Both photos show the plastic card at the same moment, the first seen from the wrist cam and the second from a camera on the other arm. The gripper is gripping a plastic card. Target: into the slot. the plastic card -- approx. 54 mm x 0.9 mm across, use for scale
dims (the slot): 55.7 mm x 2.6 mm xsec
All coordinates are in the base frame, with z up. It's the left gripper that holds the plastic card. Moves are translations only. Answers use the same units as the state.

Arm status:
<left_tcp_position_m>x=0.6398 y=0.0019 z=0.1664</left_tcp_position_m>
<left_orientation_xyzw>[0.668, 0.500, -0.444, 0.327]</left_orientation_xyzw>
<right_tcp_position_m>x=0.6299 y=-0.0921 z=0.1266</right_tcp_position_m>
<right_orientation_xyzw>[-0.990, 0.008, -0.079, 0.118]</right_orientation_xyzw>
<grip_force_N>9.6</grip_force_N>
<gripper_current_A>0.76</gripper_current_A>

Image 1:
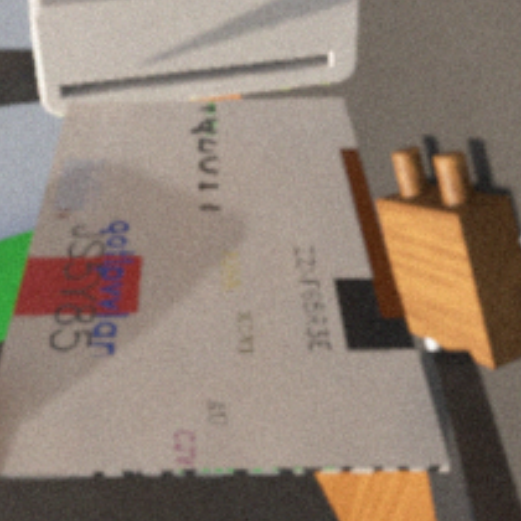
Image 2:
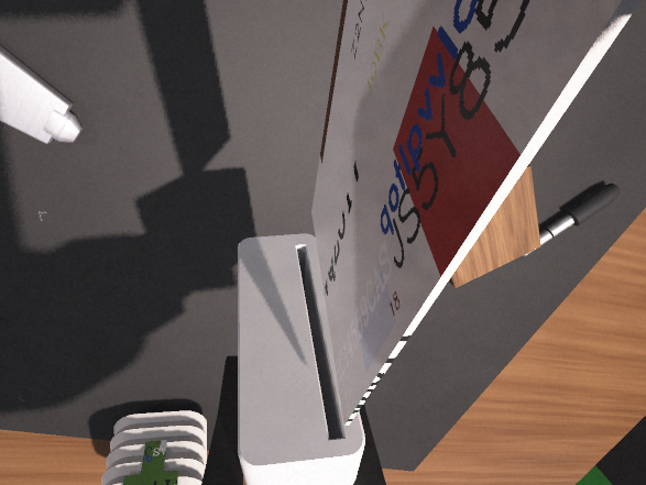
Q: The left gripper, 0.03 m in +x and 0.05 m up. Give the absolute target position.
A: x=0.6698 y=0.0019 z=0.2164
